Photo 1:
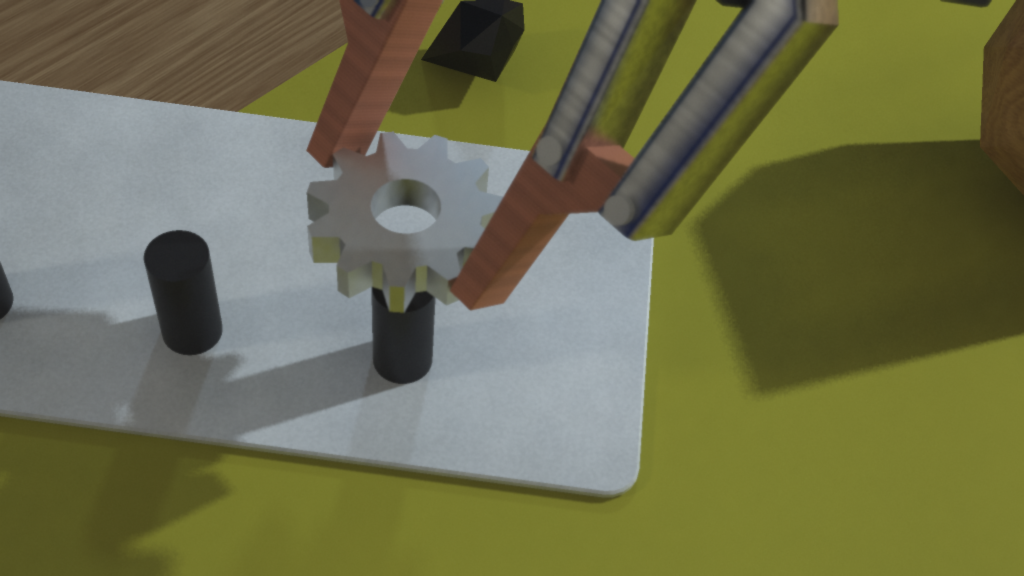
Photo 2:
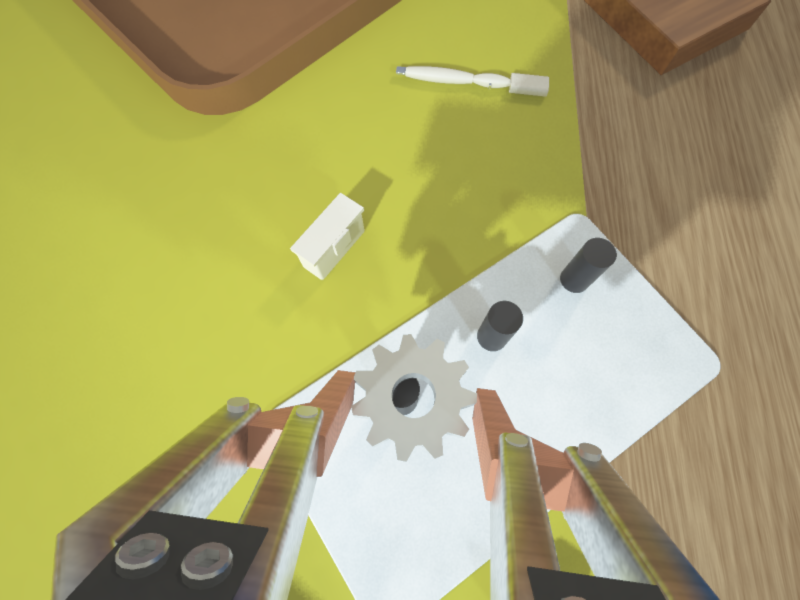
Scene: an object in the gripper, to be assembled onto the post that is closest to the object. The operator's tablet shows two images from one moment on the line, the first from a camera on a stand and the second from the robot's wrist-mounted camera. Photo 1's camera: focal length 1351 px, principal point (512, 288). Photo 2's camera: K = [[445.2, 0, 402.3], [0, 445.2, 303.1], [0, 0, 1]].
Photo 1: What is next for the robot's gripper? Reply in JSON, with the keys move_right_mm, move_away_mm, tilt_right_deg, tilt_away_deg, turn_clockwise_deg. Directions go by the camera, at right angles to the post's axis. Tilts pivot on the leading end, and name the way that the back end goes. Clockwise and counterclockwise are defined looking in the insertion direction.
{"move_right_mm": -0.2, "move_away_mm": -5.4, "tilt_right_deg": 0, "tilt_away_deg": 0, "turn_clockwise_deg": 0}
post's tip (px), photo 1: (403, 285)
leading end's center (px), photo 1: (405, 232)
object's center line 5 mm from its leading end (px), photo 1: (405, 214)
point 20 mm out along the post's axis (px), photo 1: (404, 216)
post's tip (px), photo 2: (401, 388)
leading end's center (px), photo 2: (413, 398)
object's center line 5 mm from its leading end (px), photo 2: (413, 396)
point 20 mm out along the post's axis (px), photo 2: (400, 377)
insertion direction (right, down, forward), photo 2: [0.01, 0.33, 0.94]
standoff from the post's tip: 8.8 mm
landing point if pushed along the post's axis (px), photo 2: (412, 402)
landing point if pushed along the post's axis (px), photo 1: (405, 261)
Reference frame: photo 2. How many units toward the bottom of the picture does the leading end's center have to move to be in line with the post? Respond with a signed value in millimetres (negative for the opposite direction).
-4.1
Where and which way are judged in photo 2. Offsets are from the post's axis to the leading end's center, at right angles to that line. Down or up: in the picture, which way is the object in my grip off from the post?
down
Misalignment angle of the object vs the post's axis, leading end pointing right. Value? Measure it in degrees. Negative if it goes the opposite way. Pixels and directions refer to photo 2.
0
